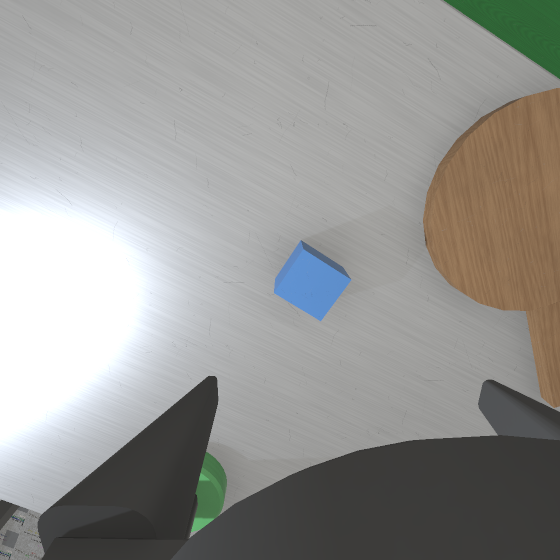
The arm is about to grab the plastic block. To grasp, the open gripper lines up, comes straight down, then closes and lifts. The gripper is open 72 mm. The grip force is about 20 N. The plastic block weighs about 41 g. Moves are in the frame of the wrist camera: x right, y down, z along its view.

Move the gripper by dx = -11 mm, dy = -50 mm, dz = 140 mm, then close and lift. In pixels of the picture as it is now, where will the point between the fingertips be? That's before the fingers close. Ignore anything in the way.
(291, 252)

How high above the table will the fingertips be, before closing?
15 mm

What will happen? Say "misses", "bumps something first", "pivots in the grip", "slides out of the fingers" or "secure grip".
slides out of the fingers

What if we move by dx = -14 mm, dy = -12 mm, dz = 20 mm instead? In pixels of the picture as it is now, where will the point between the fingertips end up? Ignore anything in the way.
(292, 335)

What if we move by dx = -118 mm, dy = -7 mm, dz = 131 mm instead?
(134, 315)
